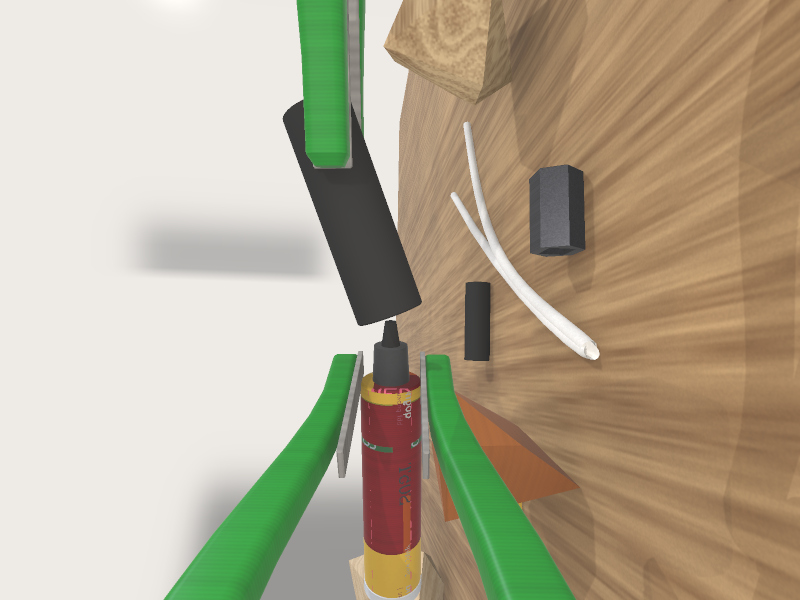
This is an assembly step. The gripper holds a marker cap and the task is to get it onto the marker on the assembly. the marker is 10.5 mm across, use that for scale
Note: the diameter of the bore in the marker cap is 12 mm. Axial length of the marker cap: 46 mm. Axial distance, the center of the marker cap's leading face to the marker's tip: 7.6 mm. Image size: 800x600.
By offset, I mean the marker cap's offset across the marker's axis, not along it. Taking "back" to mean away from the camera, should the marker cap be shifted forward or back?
back
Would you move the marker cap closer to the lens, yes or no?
No
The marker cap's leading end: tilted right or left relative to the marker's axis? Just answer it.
right
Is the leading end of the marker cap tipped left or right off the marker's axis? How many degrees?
19° right
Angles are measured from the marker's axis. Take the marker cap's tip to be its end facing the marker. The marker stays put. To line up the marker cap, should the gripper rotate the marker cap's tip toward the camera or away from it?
Rotate the tip 8° away from the camera.
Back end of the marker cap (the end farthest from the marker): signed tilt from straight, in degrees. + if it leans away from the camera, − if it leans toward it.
8°
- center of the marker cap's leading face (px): [390, 314]
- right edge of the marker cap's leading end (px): [422, 302]
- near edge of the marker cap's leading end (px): [388, 318]
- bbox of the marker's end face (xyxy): [384, 320, 396, 322]
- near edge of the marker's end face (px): [390, 322]
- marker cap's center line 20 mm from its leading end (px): [359, 227]
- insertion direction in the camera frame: [0.00, 0.98, 0.19]
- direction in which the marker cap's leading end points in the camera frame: [0.34, 0.94, 0.07]
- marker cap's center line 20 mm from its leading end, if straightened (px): [389, 221]
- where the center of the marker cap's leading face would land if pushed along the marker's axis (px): [390, 347]
